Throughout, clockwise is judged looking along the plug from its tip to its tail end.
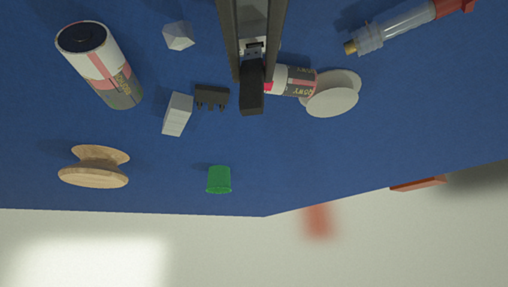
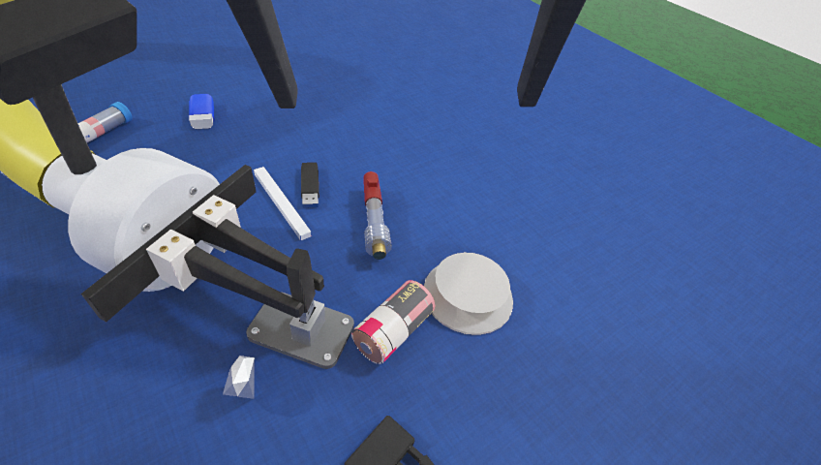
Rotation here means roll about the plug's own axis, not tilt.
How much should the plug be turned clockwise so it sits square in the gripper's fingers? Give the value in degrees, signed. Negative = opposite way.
-14
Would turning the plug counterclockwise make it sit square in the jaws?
Yes
